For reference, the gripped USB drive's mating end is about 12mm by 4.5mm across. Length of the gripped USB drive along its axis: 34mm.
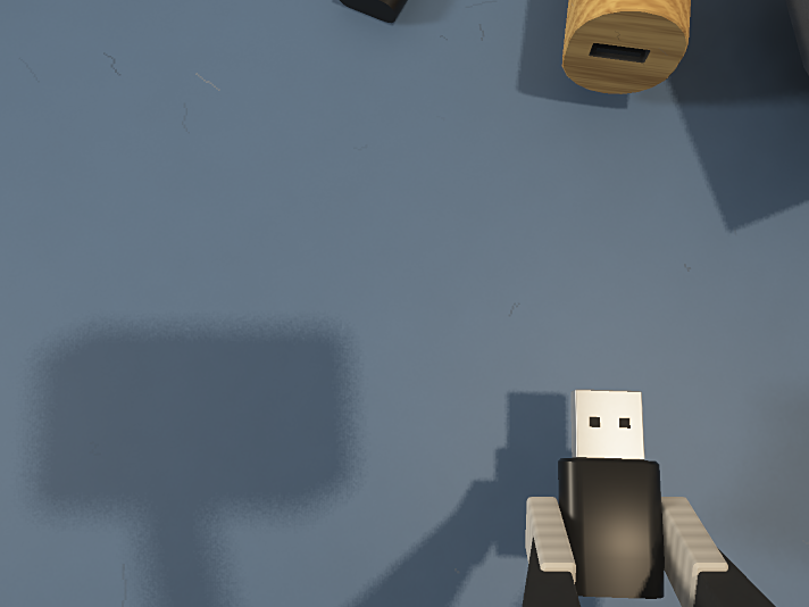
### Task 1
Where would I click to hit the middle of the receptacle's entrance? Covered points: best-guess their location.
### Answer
(619, 53)
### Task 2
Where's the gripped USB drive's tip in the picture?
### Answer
(605, 391)
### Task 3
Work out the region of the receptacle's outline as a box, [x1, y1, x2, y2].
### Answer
[588, 42, 651, 63]
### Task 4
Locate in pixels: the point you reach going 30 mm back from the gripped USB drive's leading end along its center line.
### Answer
(611, 569)
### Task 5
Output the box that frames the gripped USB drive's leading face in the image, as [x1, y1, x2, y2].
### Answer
[570, 388, 642, 393]
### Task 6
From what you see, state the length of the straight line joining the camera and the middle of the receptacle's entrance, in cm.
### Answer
15.4 cm
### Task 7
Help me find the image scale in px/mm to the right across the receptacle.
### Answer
4.8
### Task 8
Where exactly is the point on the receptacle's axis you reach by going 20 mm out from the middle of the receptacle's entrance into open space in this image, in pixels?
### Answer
(612, 136)
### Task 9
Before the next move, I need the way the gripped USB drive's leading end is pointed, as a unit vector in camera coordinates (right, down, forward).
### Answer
[0.03, -0.97, 0.26]
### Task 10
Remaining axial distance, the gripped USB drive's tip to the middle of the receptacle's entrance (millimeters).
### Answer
73 mm
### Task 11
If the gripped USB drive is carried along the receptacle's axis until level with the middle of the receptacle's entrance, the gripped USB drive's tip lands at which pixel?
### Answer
(633, 41)
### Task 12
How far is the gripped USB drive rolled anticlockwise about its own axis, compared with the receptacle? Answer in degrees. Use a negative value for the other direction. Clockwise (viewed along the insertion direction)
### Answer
0.9
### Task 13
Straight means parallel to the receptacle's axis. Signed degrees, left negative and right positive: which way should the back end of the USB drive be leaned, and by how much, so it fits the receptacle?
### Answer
-6.2°
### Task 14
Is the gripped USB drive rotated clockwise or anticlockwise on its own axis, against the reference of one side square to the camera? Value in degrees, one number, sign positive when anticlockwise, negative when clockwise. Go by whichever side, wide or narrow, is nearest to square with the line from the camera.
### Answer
-13.5
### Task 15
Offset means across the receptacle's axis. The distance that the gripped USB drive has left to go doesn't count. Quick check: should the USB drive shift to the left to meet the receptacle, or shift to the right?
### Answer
It should shift to the left.
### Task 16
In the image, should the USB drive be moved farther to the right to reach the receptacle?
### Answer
No
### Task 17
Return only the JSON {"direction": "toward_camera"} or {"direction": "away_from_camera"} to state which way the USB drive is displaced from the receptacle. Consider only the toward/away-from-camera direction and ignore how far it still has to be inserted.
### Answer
{"direction": "toward_camera"}
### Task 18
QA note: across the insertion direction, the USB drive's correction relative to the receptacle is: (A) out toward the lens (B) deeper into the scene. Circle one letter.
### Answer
B
